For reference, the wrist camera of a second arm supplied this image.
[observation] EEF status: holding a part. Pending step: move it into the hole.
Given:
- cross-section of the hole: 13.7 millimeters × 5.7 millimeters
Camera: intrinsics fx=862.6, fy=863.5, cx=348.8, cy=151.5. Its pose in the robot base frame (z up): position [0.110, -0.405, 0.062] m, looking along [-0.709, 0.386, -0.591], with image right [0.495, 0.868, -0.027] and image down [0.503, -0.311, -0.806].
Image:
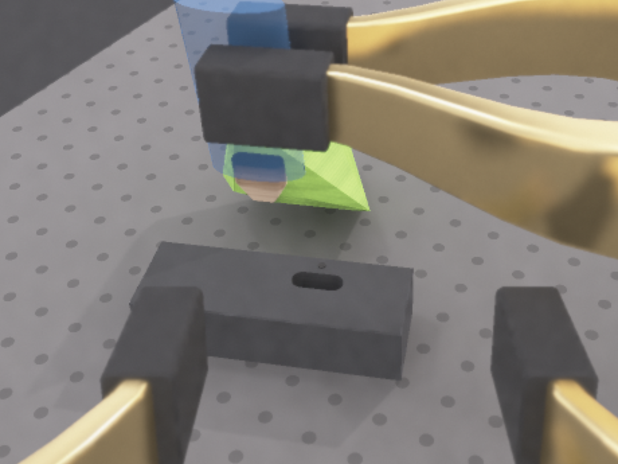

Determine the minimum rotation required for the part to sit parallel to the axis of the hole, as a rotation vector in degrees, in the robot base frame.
[-6, -8, 0]

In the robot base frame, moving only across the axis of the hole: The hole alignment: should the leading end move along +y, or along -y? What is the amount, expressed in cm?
1.07 cm +y

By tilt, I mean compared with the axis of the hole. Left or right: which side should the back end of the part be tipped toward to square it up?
Right

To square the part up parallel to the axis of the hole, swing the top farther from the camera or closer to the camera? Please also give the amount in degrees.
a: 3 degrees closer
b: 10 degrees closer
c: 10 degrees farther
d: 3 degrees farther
c

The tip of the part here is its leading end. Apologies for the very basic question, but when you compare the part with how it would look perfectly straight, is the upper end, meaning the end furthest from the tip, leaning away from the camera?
No

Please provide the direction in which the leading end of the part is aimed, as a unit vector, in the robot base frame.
[-0.14, 0.10, -0.99]

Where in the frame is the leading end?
x=264, y=198

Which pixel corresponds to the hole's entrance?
x=317, y=281

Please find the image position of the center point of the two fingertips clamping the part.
x=222, y=68

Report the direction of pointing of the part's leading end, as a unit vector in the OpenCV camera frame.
[0.05, 0.69, 0.72]

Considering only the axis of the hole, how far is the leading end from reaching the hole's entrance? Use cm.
2.98 cm

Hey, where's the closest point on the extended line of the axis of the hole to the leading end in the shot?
x=311, y=191

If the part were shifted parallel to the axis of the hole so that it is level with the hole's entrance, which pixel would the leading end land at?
x=274, y=287
